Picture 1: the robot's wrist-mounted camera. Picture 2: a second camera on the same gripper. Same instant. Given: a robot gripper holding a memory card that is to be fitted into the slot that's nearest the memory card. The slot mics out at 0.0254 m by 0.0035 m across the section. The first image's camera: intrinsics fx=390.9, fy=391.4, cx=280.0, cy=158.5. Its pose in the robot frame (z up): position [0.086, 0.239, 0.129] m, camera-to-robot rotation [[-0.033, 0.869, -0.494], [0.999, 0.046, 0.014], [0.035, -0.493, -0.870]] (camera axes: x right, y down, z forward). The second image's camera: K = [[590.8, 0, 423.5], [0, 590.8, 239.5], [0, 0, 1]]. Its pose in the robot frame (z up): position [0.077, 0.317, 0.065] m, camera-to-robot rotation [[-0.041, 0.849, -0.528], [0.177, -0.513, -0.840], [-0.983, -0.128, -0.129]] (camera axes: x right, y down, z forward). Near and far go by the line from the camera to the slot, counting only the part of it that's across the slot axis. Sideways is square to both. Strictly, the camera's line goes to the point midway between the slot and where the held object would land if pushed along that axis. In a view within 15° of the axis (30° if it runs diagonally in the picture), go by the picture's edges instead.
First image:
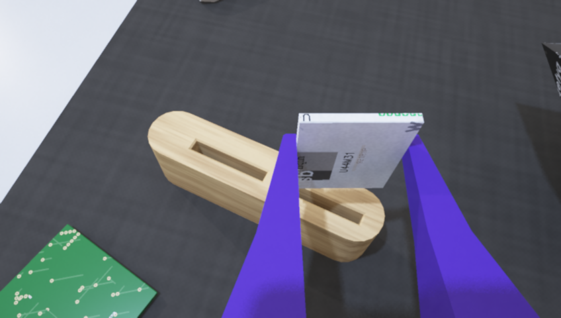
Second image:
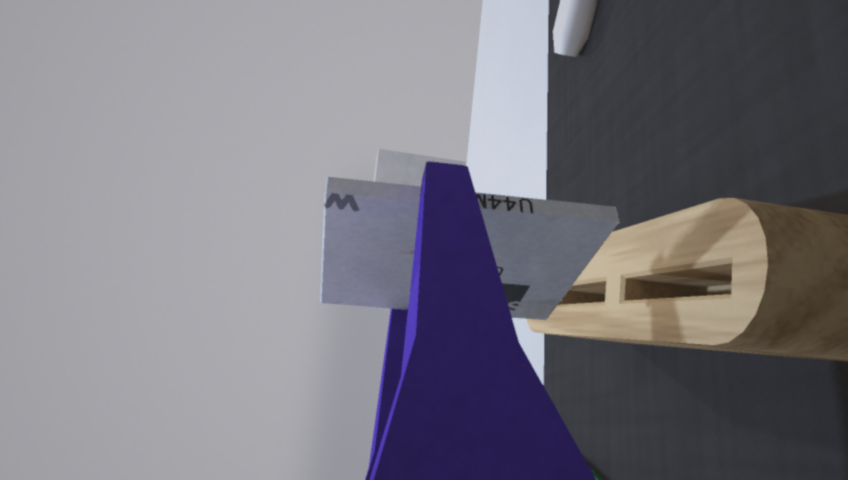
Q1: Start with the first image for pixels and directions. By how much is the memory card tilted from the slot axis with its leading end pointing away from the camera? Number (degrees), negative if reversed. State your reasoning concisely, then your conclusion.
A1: If it were straight, the memory card would be seen about 28° from end-on
It's seen about 26° from end-on
Its back end leans 28 - 26 = 2° toward the camera, so its leading end points away from the camera
Answer: 2
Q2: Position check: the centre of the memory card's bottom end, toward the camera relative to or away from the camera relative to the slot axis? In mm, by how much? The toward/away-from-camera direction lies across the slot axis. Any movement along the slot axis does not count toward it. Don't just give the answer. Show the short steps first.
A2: The first image: leading end at [337, 184], slot at [321, 201]
The second image: leading end at [578, 270], slot at [666, 284]
Let g be the gap along the axis, d the offset away from the first image's camera, and s the offset to the right in the first image
s ≈ 2.6 mm
In the first image it looks 5.4 mm out along the axis: 0.42 g + 0.91 d - 0.02 s = 5.4
In the second image it looks 10.5 mm out along the axis: 0.87 g + 0.11 d - 0.49 s = 10.5
Solving: g = 13.6 mm, d = -0.3 mm
Answer: Toward, 0.3 mm
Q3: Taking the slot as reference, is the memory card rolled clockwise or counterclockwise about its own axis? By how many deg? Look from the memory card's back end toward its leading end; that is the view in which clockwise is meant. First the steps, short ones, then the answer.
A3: Across its leading end, its midline runs from [291, 185] to [382, 184]
Matched to the slot, that would run from [296, 167] to [380, 203]
So it's rolled about 26° counterclockwise
Answer: Counterclockwise, 26 deg
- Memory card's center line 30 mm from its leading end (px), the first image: [359, 123]
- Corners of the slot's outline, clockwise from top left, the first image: [285, 179], [364, 213], [359, 224], [280, 188]
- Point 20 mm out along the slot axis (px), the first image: [331, 169]
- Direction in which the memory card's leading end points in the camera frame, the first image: [-0.02, 0.46, 0.89]
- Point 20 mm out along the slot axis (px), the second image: [522, 266]
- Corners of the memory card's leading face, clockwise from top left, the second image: [617, 207], [620, 222], [547, 320], [545, 307]
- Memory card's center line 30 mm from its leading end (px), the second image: [339, 249]
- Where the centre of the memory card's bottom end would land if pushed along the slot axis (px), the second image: [677, 283]
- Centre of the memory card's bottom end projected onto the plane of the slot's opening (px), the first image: [329, 204]
